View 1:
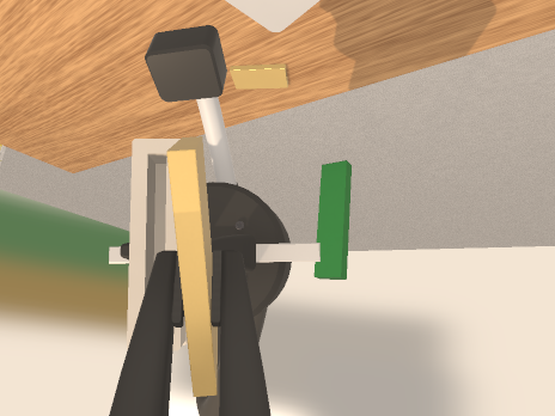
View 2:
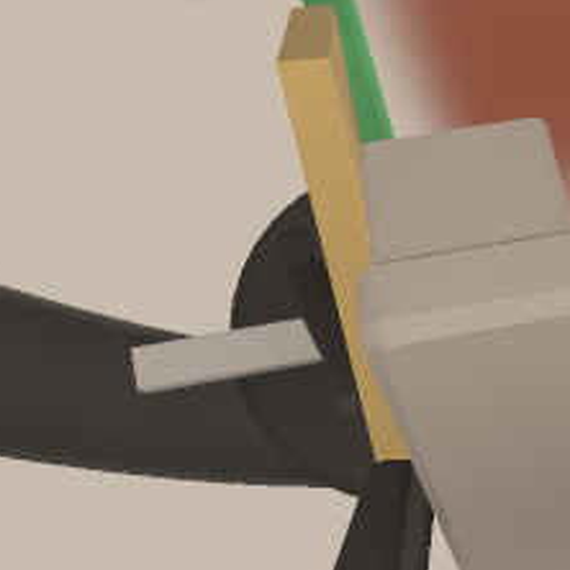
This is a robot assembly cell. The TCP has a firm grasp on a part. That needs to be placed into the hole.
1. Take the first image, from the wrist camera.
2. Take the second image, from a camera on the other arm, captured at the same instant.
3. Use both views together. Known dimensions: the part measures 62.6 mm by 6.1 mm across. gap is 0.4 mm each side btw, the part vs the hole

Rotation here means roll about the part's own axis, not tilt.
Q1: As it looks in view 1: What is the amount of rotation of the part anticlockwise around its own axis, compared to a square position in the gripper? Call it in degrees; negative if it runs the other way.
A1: 3
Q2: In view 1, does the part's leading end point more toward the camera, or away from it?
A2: away
